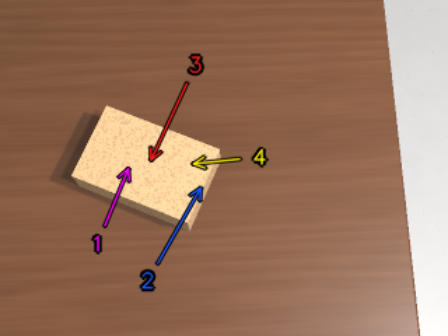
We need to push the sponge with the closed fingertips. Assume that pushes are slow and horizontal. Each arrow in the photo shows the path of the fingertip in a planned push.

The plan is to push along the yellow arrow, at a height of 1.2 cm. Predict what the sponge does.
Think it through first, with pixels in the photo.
The push goes from (240, 158) to (193, 163).
In the photo, it goes mostly left.
The center of mass is at (148, 168).
The push's line passes through the center of mass.
Pushing left, through the center of mass, slides it with almost no turn.
Answer: It slides along with almost no turn.
